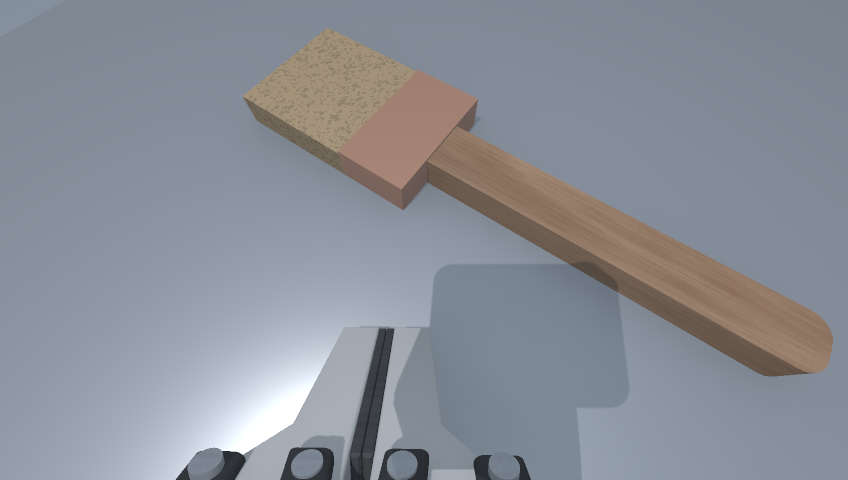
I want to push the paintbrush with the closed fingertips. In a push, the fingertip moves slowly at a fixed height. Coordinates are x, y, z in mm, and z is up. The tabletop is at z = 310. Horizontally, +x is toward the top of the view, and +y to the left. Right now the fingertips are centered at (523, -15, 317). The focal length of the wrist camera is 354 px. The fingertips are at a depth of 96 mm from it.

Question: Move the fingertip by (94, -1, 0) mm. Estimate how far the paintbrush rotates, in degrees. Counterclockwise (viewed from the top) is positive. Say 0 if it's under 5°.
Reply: -22
